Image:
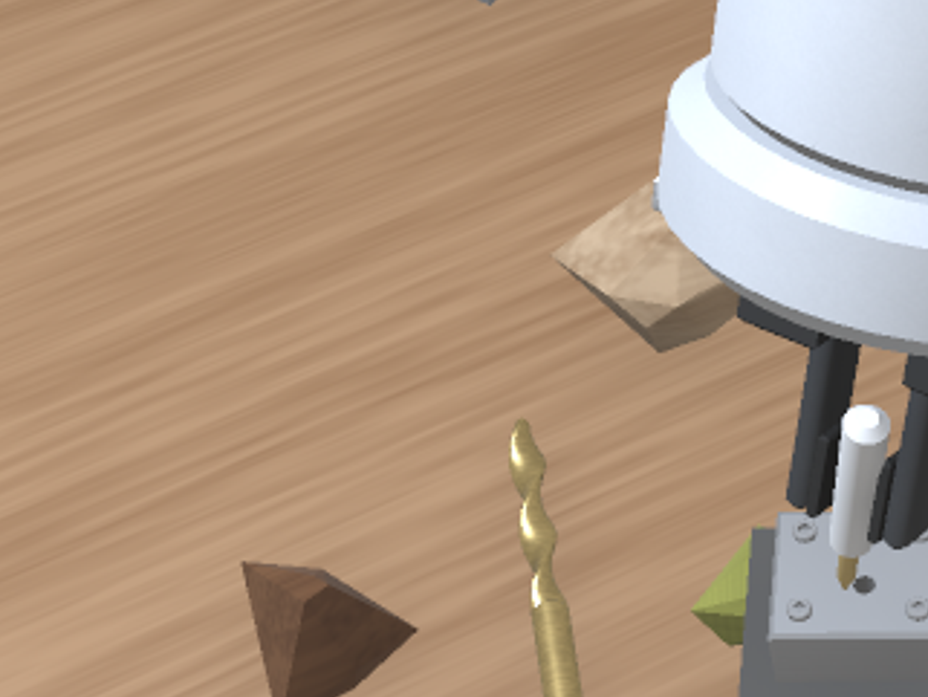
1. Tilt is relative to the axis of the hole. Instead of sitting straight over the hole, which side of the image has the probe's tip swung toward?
Left
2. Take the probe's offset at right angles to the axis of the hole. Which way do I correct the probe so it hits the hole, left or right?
right
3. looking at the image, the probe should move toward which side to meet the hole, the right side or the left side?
the right side
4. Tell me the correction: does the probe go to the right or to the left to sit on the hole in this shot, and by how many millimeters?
To the right, 3.7 millimeters
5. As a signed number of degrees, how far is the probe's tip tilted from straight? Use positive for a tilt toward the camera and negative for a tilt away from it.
-6°
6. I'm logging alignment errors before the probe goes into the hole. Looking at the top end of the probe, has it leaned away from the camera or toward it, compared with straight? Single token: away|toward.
toward
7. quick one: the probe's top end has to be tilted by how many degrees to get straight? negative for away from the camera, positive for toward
-6°
